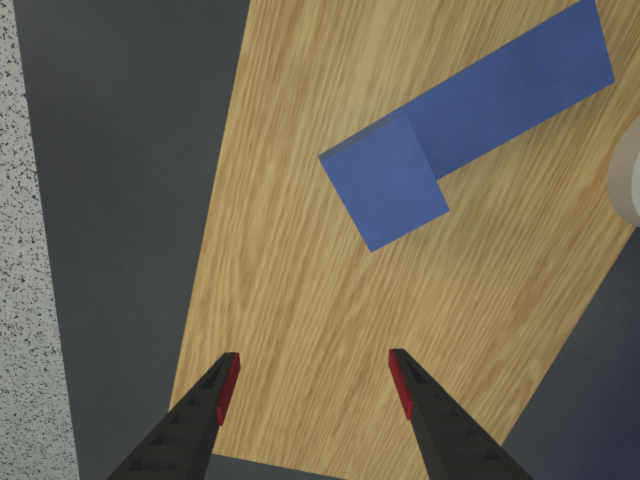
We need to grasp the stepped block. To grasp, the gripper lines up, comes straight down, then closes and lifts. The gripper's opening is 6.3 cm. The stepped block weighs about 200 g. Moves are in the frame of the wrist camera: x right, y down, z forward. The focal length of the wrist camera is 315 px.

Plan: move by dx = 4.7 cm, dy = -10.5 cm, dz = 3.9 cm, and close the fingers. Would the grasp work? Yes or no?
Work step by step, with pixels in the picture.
Open fingertips: (344, 140) and (458, 139)
Their height above the table: 2.9 cm
Way in: a finger hits the stepped block at (349, 145).
Answer: No

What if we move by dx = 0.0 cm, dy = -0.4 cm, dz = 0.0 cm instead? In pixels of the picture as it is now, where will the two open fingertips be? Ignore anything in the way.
(240, 350) and (388, 346)

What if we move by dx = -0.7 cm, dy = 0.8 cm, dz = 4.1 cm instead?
(245, 347) and (359, 344)

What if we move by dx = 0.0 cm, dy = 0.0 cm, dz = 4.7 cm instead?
(261, 328) and (370, 326)

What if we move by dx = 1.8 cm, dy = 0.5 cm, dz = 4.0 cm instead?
(291, 340) and (405, 338)
